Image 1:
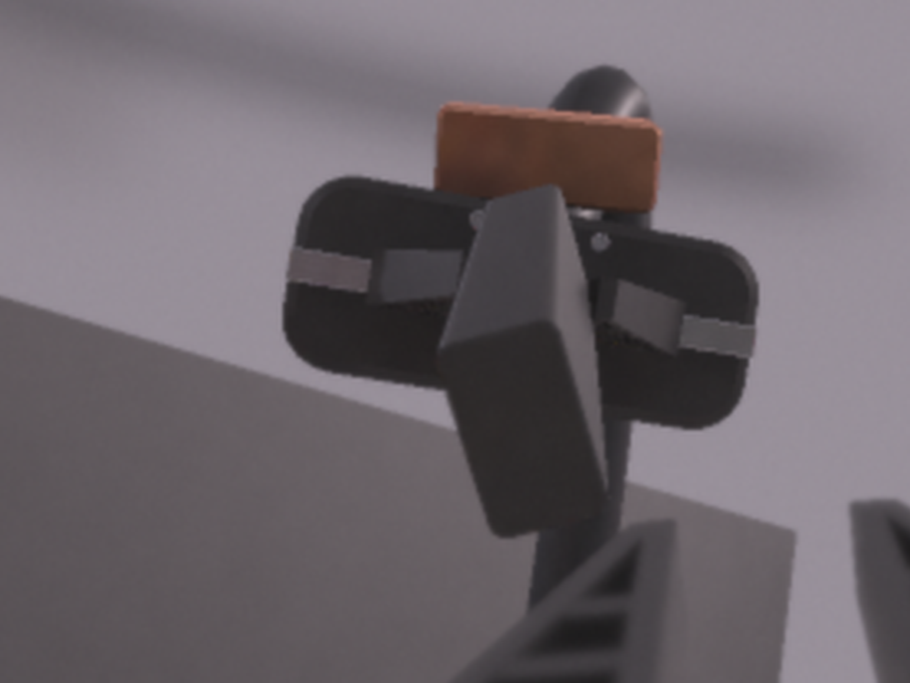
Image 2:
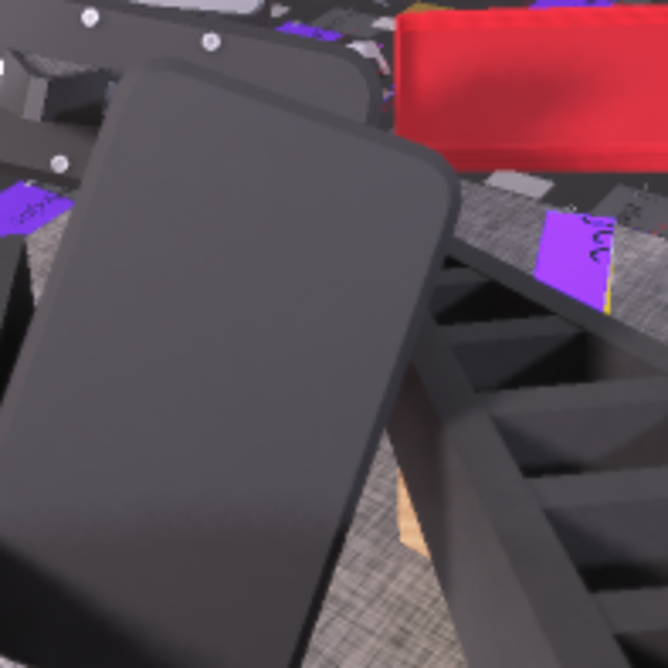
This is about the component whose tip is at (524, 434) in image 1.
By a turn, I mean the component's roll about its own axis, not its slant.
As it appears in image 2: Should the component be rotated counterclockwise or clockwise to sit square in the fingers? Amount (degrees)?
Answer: counterclockwise, 25 deg
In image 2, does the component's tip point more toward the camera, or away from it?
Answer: away
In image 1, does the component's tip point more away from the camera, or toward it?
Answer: toward
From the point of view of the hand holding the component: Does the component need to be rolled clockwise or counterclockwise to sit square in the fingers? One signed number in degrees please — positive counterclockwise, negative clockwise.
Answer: 25
